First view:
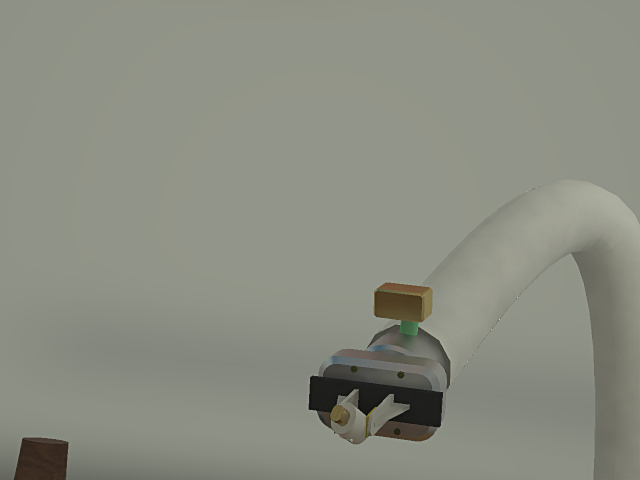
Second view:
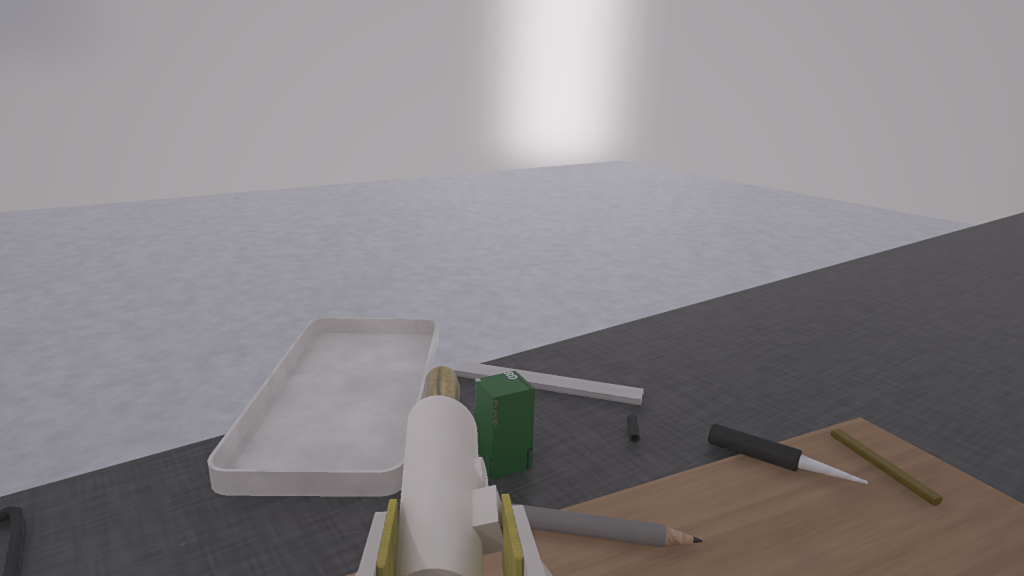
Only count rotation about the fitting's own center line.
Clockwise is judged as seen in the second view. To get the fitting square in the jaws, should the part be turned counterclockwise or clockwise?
clockwise
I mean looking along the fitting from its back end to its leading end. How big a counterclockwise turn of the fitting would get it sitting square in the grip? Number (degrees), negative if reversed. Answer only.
-14
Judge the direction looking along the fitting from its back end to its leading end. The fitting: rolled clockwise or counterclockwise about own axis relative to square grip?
counterclockwise
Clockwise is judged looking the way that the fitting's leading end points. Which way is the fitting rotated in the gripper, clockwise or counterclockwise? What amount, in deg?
counterclockwise, 14 degrees
